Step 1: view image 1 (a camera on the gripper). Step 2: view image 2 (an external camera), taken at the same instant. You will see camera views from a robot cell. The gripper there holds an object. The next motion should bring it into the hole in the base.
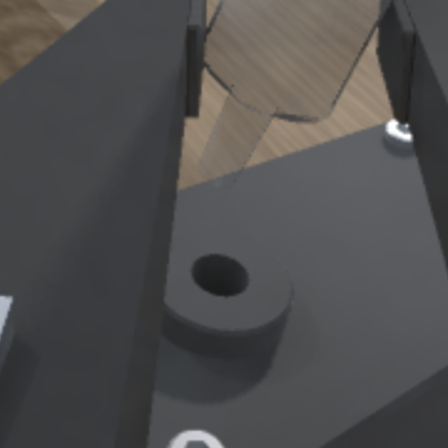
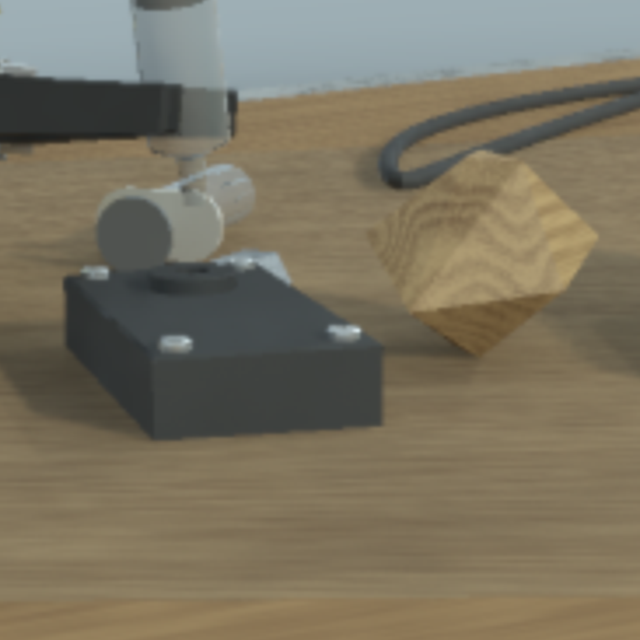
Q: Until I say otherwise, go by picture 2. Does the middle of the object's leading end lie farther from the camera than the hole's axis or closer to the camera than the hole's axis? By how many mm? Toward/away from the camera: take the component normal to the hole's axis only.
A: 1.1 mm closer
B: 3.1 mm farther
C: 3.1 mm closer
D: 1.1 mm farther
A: B
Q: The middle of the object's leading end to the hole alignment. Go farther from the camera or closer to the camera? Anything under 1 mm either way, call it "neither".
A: Closer
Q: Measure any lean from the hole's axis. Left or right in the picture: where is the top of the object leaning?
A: Left
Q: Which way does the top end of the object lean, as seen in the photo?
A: Left
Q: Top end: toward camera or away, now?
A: toward
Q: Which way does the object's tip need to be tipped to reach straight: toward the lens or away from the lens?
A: Toward the lens, by 12°.
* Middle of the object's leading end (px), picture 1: (216, 174)
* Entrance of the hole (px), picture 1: (220, 274)
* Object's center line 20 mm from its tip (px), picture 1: (290, 27)
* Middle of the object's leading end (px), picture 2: (195, 202)
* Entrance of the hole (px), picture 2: (191, 270)
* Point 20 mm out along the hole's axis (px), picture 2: (190, 175)
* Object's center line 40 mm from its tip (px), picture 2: (175, 18)
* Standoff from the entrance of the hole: 13.6 mm
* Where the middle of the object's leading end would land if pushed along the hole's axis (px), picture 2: (196, 267)
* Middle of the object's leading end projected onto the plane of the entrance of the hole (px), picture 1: (193, 273)
